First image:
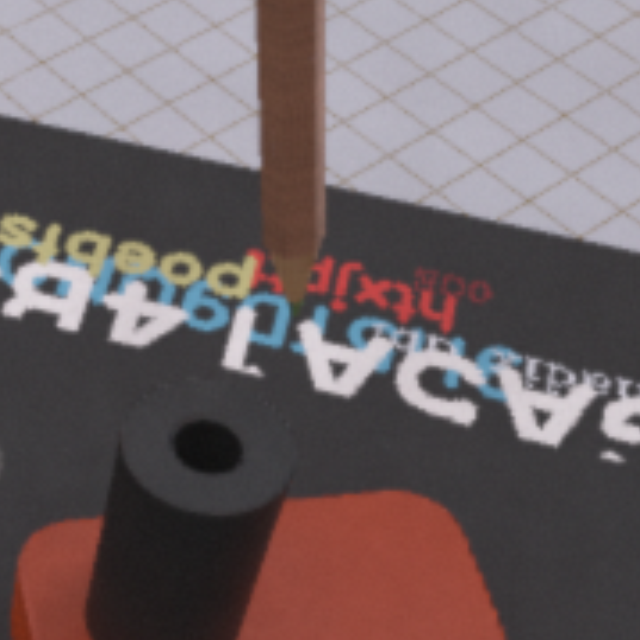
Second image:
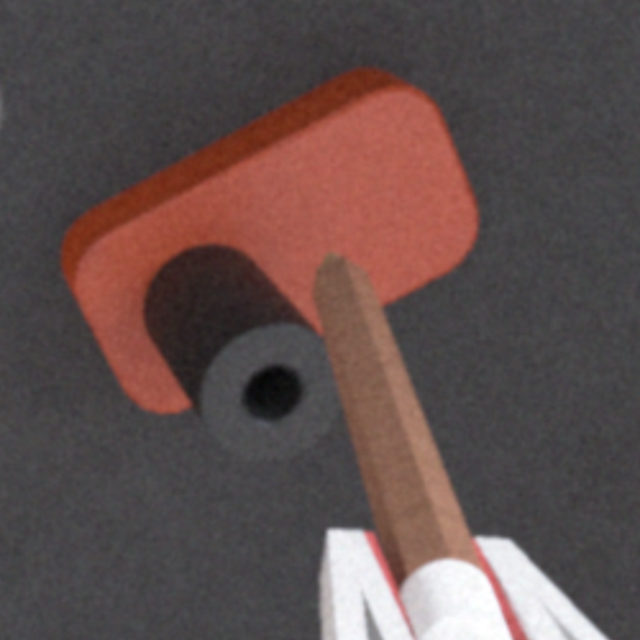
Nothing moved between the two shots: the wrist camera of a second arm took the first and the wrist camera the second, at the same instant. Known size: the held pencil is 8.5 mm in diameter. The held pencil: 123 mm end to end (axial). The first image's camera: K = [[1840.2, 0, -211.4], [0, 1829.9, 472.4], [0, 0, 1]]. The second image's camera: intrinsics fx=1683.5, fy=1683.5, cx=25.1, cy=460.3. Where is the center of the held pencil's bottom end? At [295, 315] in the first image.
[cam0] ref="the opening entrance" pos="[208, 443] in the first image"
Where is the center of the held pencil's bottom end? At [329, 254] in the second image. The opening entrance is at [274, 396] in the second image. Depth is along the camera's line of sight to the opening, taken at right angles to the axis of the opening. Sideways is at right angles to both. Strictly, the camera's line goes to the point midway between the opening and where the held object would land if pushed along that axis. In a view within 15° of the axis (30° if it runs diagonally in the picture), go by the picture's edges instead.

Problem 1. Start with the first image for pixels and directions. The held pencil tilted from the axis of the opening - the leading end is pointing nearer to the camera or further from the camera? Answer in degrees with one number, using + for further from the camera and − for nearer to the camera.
-0.3
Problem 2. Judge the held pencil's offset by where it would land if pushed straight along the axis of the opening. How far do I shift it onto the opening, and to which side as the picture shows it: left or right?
6.5 mm to the left
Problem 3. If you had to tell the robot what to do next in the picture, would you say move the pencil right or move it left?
I'd say move it left.
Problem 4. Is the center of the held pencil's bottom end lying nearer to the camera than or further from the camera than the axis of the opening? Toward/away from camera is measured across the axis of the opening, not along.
Further
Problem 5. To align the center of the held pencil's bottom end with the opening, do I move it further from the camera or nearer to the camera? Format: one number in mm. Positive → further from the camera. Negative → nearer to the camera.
-24.4
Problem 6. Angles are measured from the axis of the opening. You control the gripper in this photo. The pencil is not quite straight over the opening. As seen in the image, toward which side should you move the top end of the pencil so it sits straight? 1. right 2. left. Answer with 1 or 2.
1
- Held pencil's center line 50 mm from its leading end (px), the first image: [290, 27]
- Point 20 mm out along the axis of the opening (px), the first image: [234, 348]
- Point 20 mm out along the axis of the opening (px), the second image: [311, 445]
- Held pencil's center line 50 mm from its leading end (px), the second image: [367, 369]
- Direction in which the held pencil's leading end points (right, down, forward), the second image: [0.07, -0.40, 0.91]
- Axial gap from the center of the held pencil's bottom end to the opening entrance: 3.5 mm
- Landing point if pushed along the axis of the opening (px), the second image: [322, 247]
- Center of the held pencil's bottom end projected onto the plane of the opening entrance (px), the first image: [290, 331]
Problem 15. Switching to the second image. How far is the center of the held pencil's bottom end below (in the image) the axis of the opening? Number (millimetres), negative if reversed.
-24.5
